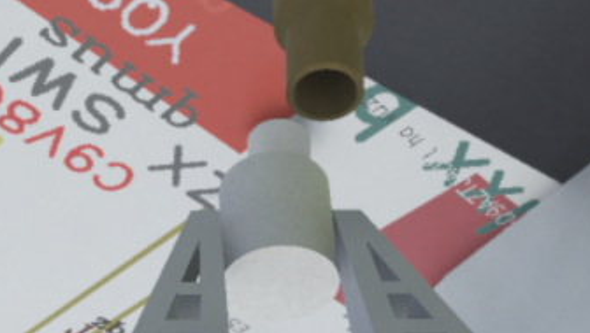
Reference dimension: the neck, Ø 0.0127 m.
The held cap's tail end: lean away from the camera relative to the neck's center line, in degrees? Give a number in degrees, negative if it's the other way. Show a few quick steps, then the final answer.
If it were straight, the held cap would be seen about 48° from end-on
It's seen about 45° from end-on
Its tail end leans 48 - 45 = 3° closer to the camera, so its leading end points farther from the camera
Answer: -3
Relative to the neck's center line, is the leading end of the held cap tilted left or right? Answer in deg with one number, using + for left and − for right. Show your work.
Leading end at (273, 190)
20 mm back along its center line: (279, 282)
If it were straight, that would be at (272, 286)
The difference has a component of 7.1 px right
At about 6.49 px/mm, that's 7.1 / 6.49 = 1.1 mm
Its tail end leans asin(1.1 / 20) = 3° that way, so its leading end points left
Answer: 3
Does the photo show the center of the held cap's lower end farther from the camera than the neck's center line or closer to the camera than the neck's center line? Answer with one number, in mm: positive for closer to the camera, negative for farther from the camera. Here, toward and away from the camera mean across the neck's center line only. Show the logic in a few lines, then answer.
Leading end at (273, 190), neck at (325, 93)
Gap along the axis ≈ 9.9 mm
Pushed straight on, it lands at (274, 147)
Its miss has a component of 51.6 px farther from the camera
Scale that way ≈ 4.44 px/mm
Offset = 51.6 / 4.44 = 11.6 mm
Answer: -11.6
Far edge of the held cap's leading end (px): (275, 227)
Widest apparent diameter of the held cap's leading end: 110 px
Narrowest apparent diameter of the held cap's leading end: 78 px
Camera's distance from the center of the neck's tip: 17.4 cm
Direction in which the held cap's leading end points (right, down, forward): [0.01, -0.81, 0.59]
